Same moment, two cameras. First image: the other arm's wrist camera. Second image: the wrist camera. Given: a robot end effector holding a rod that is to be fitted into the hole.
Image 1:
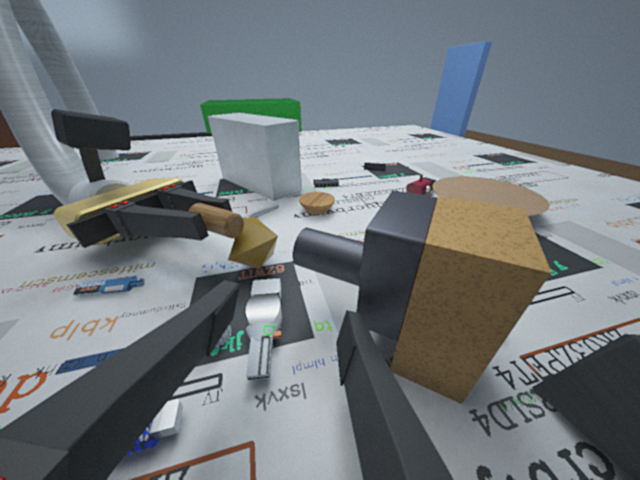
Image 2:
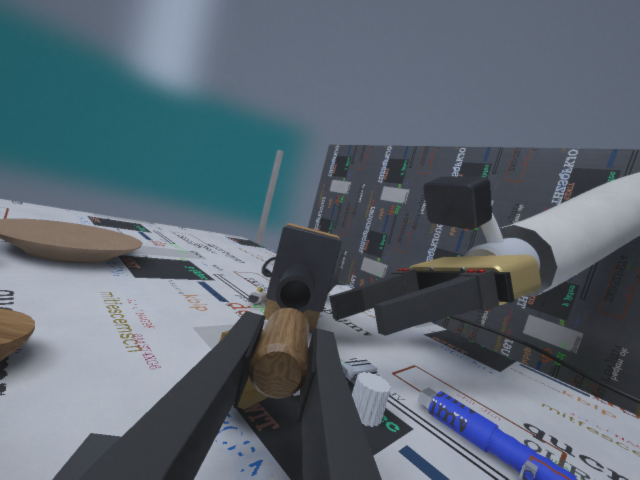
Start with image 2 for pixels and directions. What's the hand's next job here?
It's lined up and straight, so slide it straight in.
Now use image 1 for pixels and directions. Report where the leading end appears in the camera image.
[236, 226]
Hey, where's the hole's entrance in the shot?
[303, 246]
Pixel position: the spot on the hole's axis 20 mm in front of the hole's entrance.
[278, 239]
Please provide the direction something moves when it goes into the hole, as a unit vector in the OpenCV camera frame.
[0.89, 0.25, -0.39]
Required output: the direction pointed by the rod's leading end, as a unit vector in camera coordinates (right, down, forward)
[0.89, 0.25, -0.39]
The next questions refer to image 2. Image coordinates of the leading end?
[288, 326]
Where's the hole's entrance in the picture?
[295, 294]
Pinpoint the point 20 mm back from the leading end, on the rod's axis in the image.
[284, 344]
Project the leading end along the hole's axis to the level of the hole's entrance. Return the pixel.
[295, 294]
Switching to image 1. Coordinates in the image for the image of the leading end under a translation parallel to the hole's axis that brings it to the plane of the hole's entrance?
[303, 246]
